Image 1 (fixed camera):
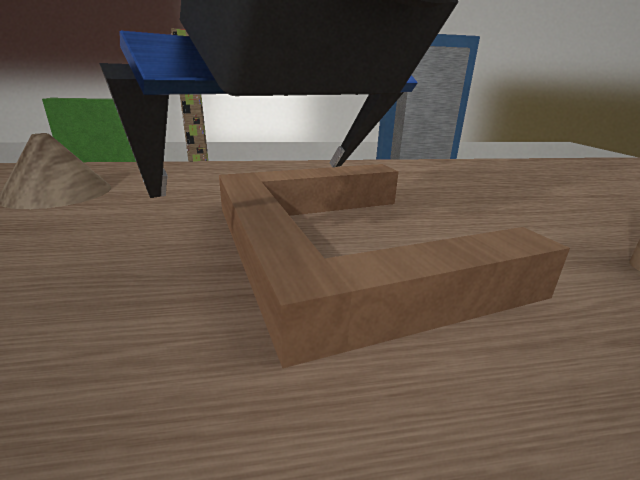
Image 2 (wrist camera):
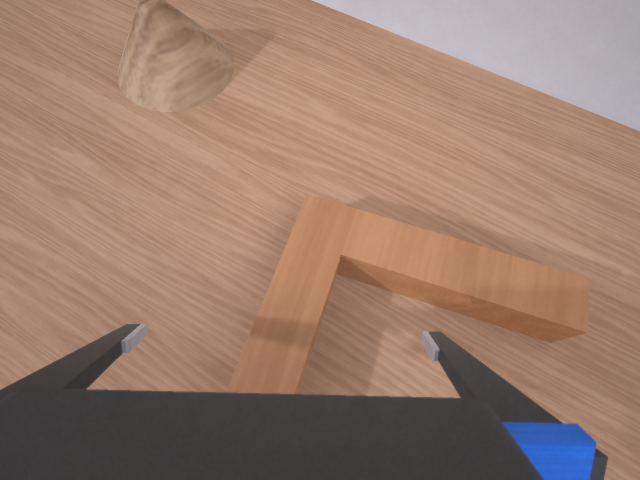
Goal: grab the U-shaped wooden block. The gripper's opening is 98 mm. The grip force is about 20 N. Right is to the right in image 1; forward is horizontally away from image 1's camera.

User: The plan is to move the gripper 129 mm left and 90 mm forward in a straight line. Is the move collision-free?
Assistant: Yes.
